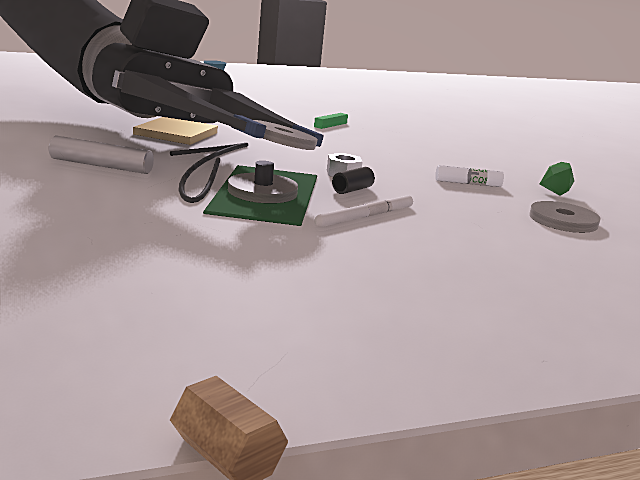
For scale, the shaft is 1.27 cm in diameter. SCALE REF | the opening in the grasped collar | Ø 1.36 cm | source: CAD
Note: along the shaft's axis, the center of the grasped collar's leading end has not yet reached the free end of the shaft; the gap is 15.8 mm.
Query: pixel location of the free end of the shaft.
(264, 163)
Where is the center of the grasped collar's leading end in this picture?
(281, 139)
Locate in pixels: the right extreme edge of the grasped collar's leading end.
(314, 148)
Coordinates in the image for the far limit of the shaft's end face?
(265, 160)
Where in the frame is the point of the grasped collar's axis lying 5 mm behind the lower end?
(283, 132)
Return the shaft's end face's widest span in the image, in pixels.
19 px
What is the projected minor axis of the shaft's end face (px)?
5 px
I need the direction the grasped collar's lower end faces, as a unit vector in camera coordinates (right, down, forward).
[-0.27, 0.93, 0.24]
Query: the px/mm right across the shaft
1.5
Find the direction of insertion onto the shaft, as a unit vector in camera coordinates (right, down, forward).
[-0.10, 0.93, 0.36]
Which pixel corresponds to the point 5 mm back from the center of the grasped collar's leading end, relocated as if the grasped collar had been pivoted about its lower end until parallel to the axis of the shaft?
(281, 132)
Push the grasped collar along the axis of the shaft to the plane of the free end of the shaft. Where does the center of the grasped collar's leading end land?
(279, 161)
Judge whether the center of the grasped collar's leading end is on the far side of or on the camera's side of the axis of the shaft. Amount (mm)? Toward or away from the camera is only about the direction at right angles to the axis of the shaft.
Hard to tell from this view: probably between 3.0 mm to the camera's side and 8.0 mm to the far side. A closer look or another angle would help.
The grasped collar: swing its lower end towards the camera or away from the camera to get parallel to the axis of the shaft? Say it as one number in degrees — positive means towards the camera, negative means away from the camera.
-6
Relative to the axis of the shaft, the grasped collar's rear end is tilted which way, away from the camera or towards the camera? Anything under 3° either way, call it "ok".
Away
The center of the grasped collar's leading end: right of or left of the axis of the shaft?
Right
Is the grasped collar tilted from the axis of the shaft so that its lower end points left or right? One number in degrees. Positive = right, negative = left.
-10
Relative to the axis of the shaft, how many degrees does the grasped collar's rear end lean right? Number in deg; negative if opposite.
10
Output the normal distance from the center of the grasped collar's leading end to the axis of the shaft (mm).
11.8 mm
